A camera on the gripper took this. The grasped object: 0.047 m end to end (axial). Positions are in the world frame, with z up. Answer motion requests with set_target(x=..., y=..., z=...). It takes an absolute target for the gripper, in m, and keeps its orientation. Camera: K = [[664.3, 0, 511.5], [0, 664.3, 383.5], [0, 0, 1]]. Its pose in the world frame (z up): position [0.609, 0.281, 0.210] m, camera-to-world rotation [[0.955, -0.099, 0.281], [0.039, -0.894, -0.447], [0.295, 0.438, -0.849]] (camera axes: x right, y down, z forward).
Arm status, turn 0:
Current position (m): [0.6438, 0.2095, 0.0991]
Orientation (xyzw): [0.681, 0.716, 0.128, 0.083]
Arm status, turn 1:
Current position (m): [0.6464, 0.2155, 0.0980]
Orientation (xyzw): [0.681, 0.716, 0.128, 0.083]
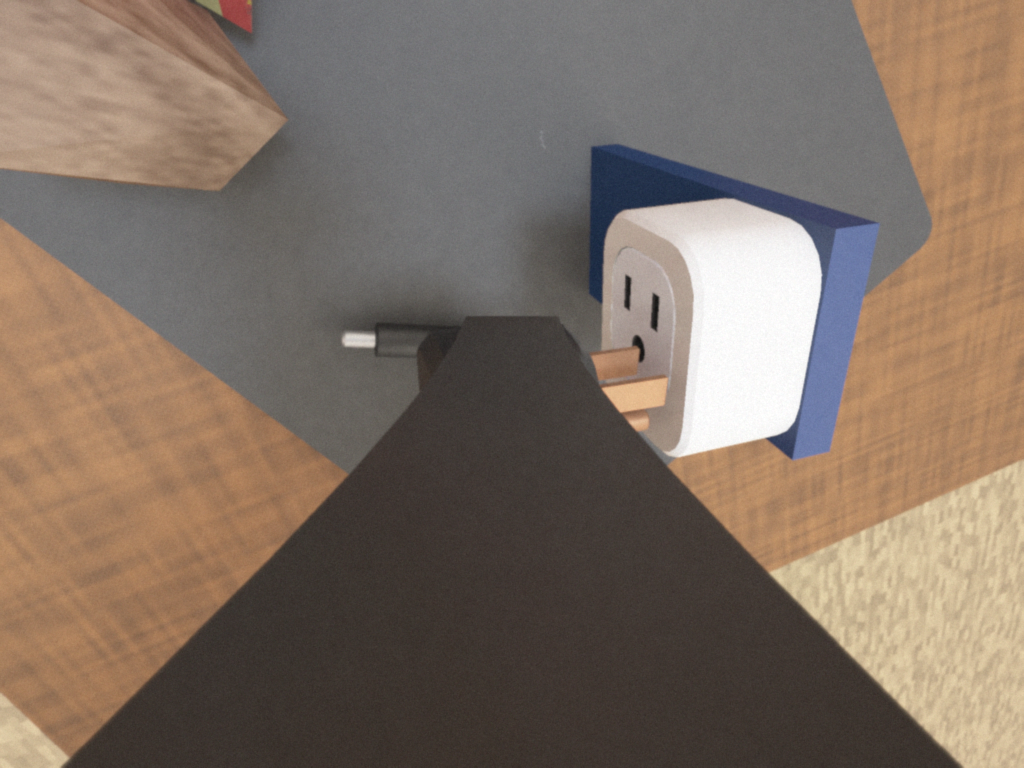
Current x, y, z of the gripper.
[0.6464, 0.2155, 0.0980]
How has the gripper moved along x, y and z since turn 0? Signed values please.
[0.0026, 0.0060, -0.0011]
